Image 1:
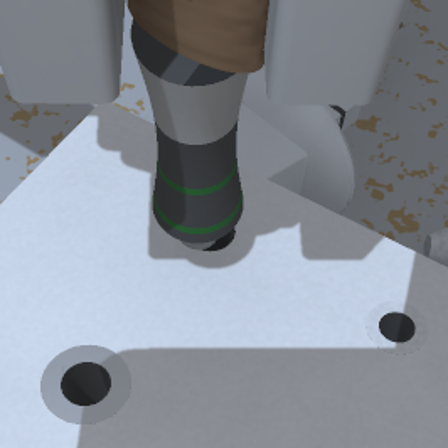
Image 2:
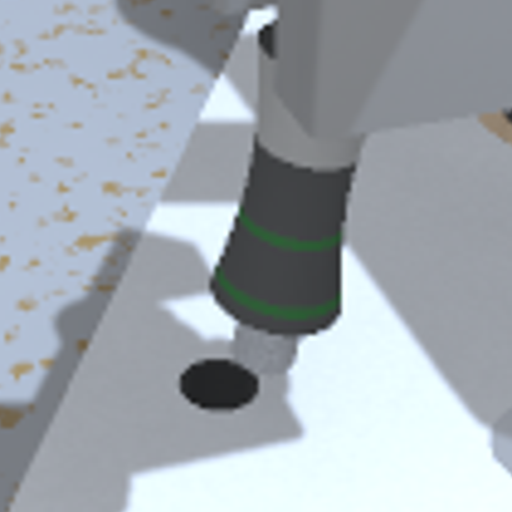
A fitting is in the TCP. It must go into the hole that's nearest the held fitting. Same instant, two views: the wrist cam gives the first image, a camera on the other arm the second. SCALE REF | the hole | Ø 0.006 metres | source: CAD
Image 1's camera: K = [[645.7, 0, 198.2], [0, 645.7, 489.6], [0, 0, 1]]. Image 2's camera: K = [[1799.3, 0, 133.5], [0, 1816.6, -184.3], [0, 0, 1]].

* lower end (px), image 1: [198, 231]
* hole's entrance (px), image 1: [210, 231]
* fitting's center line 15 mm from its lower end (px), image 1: [196, 142]
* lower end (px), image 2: [262, 355]
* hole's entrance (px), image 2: [219, 384]
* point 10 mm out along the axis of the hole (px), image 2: [221, 279]
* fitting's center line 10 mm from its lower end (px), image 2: [285, 248]
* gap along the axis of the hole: 3.3 mm
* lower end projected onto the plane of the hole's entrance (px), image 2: [261, 389]
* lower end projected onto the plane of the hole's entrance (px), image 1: [198, 250]

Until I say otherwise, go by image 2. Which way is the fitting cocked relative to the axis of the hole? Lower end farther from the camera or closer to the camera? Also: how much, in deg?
2° closer

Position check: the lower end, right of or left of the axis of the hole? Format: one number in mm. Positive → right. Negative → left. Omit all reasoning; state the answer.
3.5

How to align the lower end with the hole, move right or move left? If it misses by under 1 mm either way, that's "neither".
left

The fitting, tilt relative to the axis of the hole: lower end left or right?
left

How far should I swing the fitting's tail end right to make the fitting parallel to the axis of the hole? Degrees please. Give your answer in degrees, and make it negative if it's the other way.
-9

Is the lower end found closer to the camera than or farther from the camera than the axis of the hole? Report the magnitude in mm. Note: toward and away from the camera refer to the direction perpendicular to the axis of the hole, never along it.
0.3 mm closer

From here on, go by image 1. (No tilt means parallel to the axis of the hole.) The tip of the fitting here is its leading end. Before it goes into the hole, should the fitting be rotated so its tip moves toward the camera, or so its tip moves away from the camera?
It should be rotated so its tip moves toward the camera.

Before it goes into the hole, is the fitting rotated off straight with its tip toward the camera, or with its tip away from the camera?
It's rotated with its tip away from the camera.
